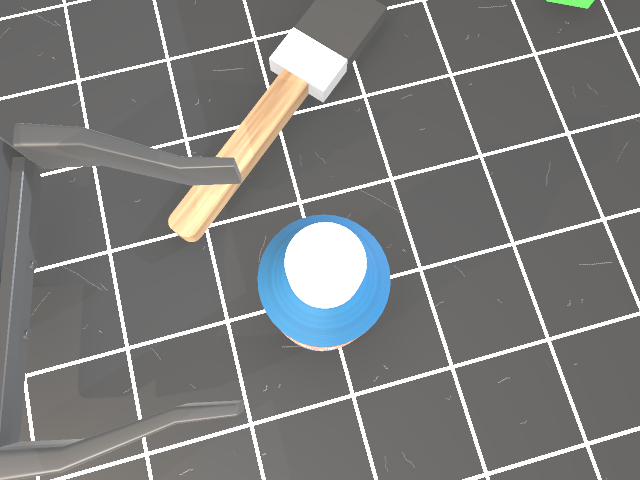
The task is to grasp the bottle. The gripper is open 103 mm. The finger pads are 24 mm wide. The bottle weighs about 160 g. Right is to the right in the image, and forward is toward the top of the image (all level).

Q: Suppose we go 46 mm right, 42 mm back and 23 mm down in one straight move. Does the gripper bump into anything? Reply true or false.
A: true
